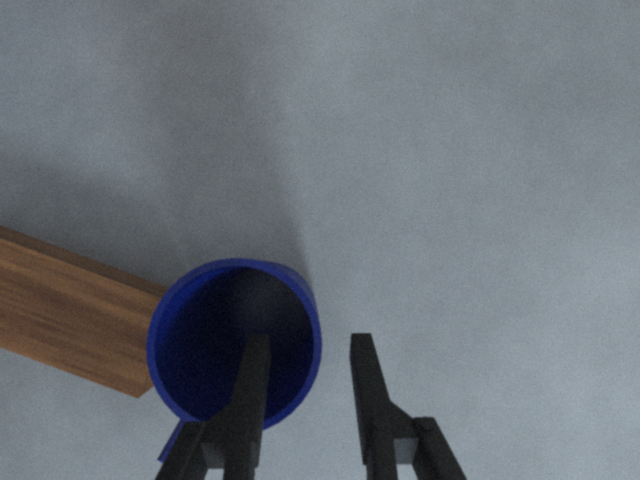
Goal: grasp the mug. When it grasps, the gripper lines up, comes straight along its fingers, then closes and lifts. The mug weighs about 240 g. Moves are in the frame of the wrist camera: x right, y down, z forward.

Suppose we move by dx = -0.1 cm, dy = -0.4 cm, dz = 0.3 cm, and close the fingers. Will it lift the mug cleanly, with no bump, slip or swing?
Yes.
